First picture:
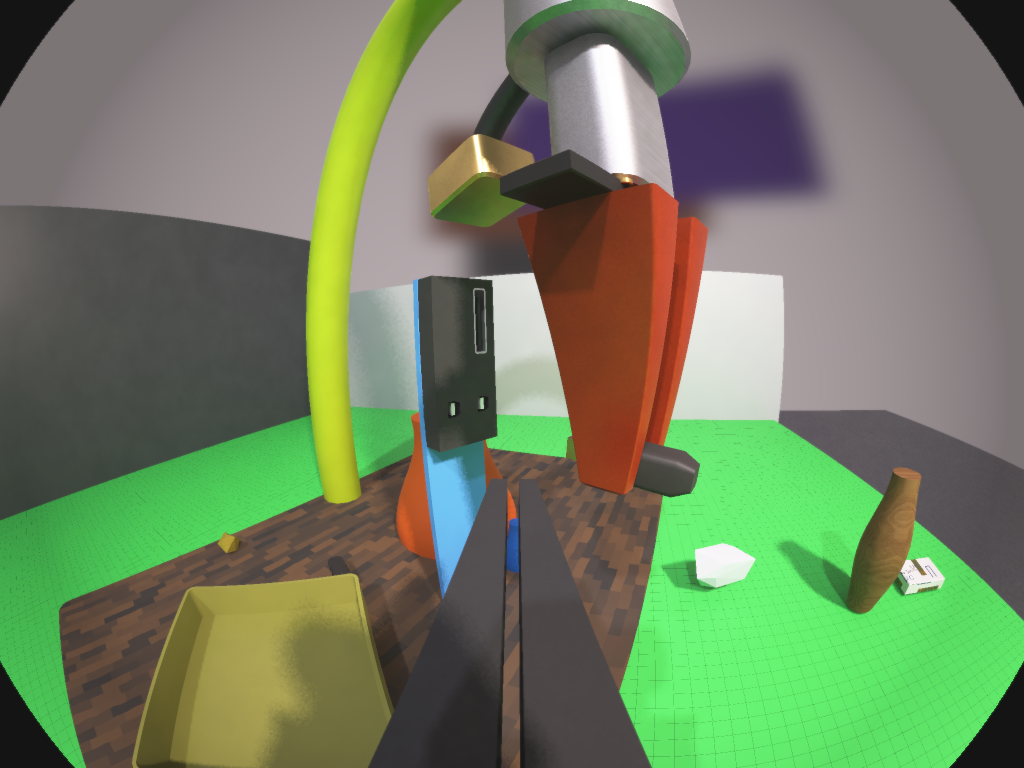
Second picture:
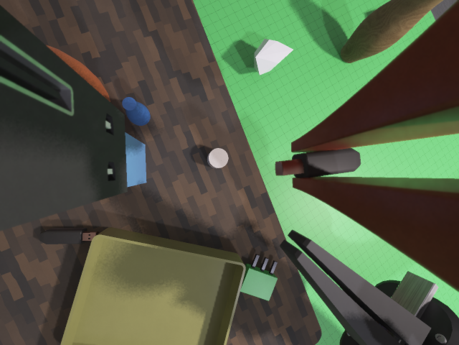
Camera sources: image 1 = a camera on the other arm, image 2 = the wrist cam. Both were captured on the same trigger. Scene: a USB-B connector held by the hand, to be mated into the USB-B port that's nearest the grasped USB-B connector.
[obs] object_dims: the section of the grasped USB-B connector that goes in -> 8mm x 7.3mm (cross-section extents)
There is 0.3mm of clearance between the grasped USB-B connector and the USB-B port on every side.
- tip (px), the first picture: (571, 444)
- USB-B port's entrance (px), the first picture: (454, 409)
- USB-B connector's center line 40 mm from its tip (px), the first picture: (673, 472)
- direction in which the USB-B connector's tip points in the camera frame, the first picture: [-0.75, -0.15, 0.64]
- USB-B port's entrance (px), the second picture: (111, 171)
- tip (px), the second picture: (278, 168)
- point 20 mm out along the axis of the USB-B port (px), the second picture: (161, 169)
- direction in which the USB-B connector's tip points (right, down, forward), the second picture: [-0.96, 0.11, -0.26]
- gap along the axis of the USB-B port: 76.6 mm
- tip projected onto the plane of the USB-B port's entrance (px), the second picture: (114, 174)
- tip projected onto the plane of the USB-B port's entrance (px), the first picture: (452, 414)
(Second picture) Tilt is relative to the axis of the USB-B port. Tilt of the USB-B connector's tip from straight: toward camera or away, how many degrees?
Toward, 4°
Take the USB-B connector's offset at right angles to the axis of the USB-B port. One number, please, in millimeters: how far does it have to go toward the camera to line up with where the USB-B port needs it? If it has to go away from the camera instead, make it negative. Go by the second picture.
+2.7 mm
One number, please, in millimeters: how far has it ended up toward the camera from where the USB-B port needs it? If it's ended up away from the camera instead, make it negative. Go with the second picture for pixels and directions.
-2.7 mm
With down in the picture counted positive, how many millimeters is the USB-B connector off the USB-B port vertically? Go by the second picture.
1.2 mm
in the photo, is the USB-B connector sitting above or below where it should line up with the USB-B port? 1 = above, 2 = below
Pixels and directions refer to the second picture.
2
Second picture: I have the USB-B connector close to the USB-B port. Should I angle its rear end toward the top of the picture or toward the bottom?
Bottom
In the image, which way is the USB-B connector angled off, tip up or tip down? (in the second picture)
Tip down
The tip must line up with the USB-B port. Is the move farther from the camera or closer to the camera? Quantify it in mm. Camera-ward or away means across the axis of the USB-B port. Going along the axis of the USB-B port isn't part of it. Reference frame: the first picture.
farther, 0.1 mm
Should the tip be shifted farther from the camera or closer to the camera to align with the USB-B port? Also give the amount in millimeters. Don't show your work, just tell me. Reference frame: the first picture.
farther, 0.1 mm
